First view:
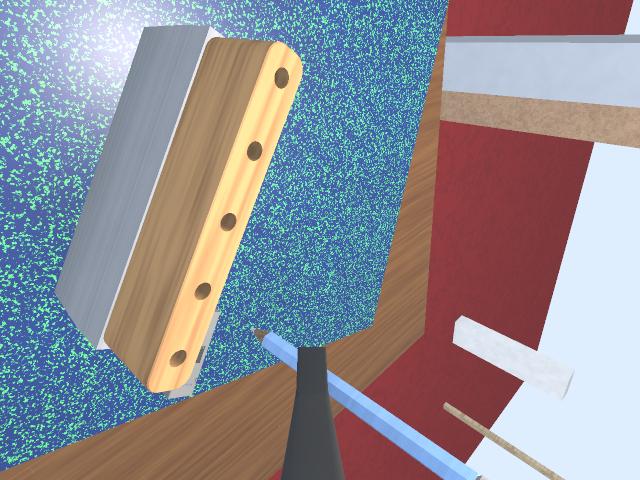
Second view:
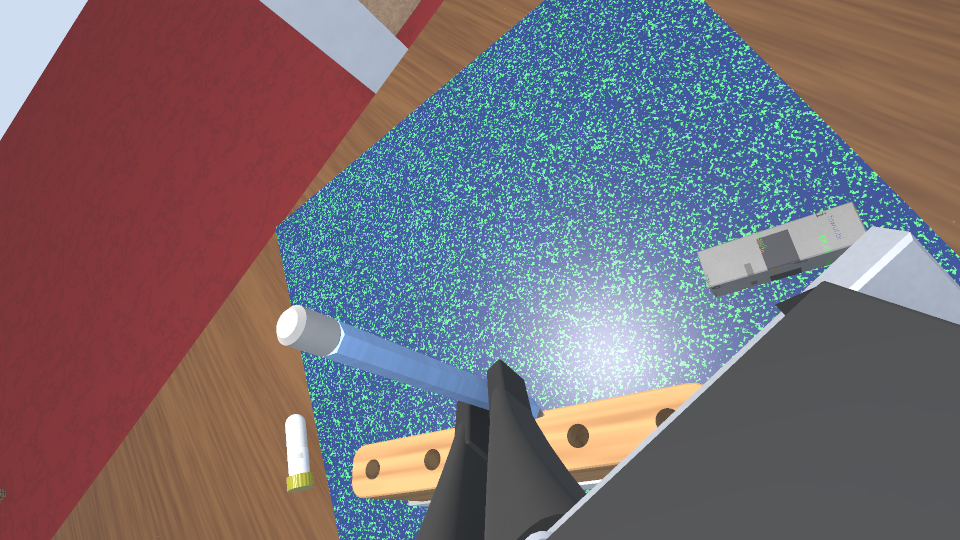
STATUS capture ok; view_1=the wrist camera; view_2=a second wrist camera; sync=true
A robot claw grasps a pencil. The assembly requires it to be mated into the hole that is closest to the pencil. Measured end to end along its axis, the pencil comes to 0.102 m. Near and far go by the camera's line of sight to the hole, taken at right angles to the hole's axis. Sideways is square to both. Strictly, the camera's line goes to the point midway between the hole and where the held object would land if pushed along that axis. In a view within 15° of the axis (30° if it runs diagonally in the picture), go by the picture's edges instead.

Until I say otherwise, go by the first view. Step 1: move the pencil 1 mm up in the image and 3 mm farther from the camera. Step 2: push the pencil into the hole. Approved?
Not yet. That move goes the wrong way. Shift the pencil 1 mm up in the image and 3 mm closer to the camera. Then push it straight in.
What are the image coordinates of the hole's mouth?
[203, 291]
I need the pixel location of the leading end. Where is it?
[251, 328]
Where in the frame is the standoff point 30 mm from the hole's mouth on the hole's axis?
[246, 322]
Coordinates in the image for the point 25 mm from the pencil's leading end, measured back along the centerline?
[296, 359]
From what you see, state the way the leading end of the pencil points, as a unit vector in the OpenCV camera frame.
[-0.75, -0.34, 0.57]
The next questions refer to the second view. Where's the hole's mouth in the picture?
[577, 435]
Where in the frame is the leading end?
[543, 415]
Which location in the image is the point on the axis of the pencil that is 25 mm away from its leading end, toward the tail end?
[505, 401]
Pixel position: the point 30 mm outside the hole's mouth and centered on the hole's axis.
[541, 423]
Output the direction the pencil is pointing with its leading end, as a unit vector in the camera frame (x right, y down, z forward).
[0.53, 0.36, 0.77]
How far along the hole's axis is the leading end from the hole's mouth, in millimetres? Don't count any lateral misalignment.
32 mm
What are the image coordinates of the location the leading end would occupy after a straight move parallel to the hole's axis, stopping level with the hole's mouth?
[581, 428]
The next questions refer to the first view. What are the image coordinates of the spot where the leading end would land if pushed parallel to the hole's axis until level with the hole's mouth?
[205, 295]
